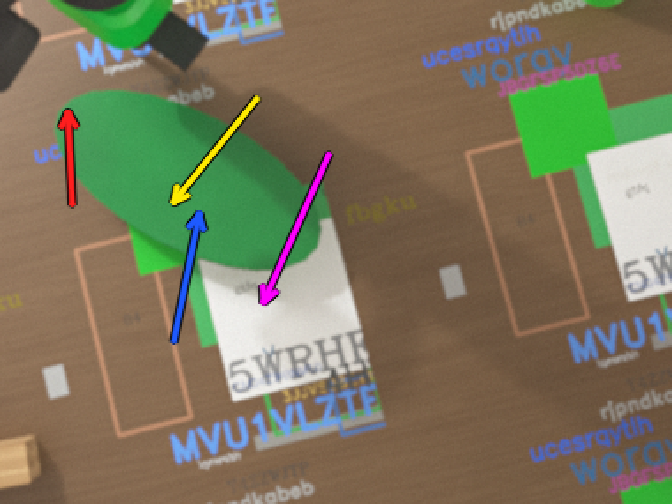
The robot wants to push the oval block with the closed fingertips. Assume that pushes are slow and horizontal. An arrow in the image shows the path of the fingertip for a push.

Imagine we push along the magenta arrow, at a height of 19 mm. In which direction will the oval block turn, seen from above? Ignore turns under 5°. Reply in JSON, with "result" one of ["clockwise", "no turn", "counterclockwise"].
{"result": "clockwise"}
